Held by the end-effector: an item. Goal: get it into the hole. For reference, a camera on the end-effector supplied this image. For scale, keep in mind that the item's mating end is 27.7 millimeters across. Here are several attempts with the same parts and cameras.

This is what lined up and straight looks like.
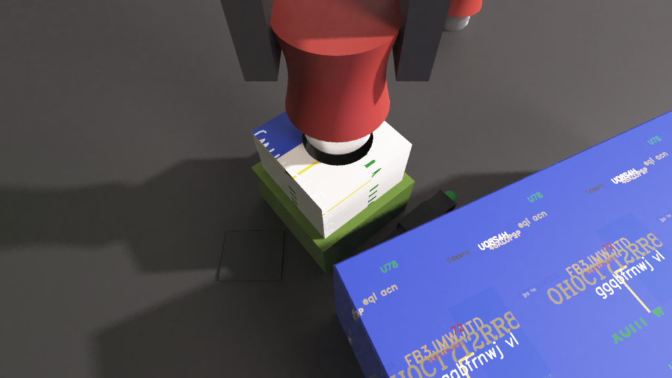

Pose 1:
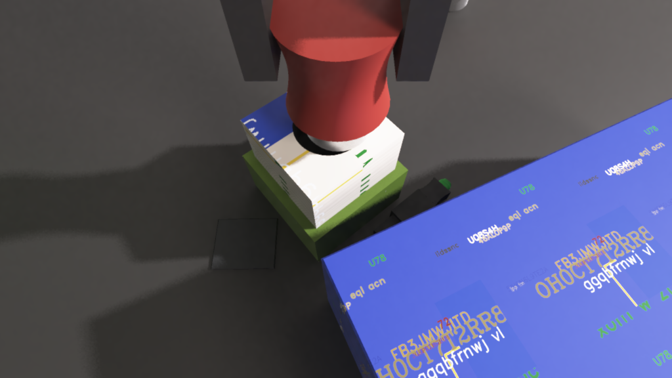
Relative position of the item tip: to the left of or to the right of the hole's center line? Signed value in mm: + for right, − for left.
3.9

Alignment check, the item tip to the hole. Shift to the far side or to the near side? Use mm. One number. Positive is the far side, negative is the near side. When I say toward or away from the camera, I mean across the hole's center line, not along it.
0.2

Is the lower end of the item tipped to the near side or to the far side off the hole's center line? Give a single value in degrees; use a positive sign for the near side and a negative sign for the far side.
-0.2
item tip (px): (338, 124)
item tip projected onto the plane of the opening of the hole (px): (338, 125)
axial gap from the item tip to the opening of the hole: 0.2 mm
